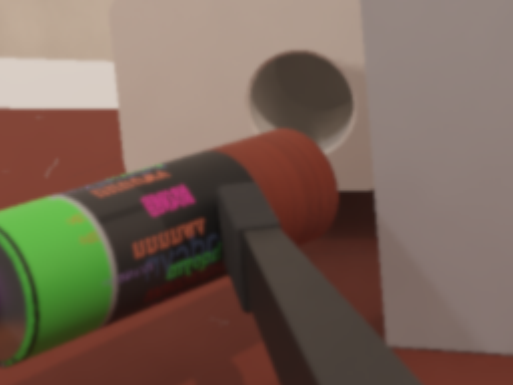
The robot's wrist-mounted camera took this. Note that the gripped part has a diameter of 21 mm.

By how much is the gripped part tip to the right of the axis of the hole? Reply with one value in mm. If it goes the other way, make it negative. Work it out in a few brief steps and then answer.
Tip at (292, 184), hole at (300, 104)
Gap along the axis ≈ 45.7 mm
Pushed straight in, it lands at (317, 124)
Its miss has a component of 17.4 px to the right
Scale that way ≈ 4.6 px/mm
Offset = 17.4 / 4.6 = 3.8 mm
So: 3.8
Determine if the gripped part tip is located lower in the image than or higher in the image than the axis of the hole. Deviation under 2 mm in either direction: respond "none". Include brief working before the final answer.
Tip at (292, 184), hole at (300, 104)
Gap along the axis ≈ 45.7 mm
Pushed straight in, it lands at (317, 124)
Its miss has a component of 18.8 px toward the bottom of the picture
Scale that way ≈ 4.45 px/mm
Offset = 18.8 / 4.45 = 4.2 mm
So: Lower
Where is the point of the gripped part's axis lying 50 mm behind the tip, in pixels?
(88, 257)
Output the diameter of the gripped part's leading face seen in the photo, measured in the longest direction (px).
117 px
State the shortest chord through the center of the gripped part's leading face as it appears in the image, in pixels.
87 px
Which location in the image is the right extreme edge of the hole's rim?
(353, 108)
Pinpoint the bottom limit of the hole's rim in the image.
(299, 155)
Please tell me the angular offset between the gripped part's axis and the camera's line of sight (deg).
41 degrees
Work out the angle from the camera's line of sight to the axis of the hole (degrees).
14 degrees
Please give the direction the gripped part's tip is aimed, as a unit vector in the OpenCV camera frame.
[0.72, -0.12, 0.68]
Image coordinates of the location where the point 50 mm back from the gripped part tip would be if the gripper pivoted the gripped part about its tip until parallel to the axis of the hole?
(249, 287)
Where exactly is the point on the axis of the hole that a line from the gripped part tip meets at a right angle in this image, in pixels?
(271, 160)
